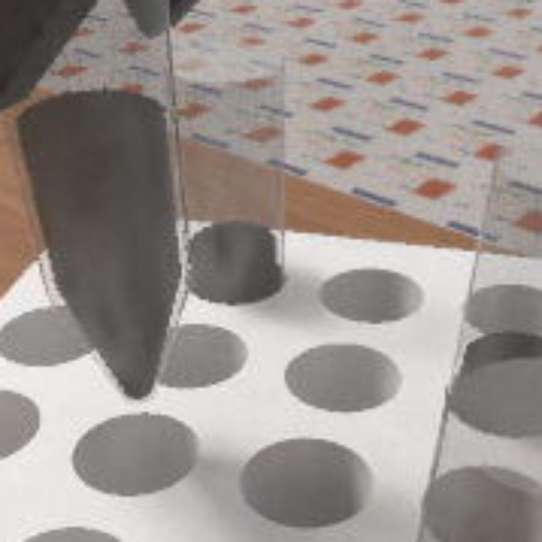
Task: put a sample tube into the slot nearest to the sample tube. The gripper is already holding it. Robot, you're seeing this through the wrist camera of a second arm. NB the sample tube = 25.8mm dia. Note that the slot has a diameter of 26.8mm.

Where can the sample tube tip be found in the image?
[139, 394]

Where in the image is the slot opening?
[136, 452]

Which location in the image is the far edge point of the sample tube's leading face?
[137, 385]

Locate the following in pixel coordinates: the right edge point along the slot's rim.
[199, 442]

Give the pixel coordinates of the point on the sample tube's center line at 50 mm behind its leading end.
[88, 99]

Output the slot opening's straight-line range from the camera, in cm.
16.4 cm

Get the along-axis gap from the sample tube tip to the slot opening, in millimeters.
11.6 mm

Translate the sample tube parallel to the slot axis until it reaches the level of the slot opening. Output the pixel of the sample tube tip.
[147, 441]

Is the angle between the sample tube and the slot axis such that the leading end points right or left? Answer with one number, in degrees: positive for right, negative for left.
0

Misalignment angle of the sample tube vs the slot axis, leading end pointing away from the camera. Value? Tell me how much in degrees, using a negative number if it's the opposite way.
0

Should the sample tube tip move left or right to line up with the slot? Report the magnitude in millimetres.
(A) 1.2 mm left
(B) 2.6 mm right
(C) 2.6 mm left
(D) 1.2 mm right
C

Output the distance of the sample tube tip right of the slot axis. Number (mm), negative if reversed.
2.6

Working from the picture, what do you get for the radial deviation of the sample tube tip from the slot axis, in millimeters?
3.9 mm
